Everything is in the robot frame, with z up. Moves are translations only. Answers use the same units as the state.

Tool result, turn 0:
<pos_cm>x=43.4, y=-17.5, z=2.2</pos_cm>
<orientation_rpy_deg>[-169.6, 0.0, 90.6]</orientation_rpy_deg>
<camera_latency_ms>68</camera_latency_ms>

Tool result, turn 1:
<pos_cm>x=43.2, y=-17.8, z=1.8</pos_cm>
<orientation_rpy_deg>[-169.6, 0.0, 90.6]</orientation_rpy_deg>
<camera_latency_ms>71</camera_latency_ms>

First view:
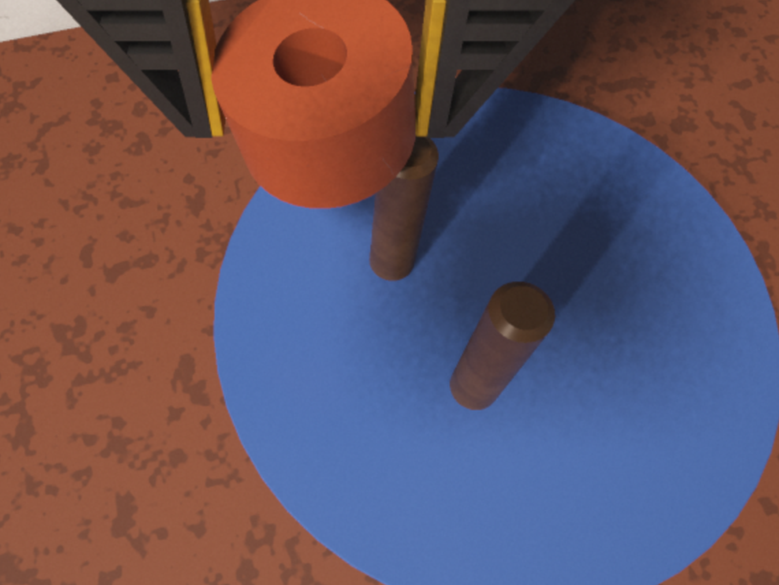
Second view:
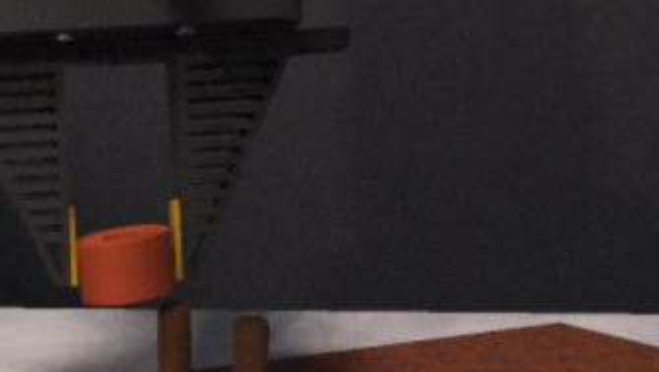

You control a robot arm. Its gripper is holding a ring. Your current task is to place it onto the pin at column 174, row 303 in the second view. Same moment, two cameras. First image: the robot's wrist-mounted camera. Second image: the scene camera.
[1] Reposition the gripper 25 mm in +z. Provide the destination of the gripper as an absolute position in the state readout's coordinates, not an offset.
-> x=43.2, y=-17.8, z=4.3
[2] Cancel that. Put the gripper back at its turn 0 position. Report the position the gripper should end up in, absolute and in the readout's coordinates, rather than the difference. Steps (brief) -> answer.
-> Now at x=43.2, y=-17.8, z=1.8
Move by x=0.2, y=0.3, z=0.4
x: 43.2 + 0.2 = 43.4
y: -17.8 + 0.3 = -17.5
z: 1.8 + 0.4 = 2.2
Answer: x=43.4, y=-17.5, z=2.2
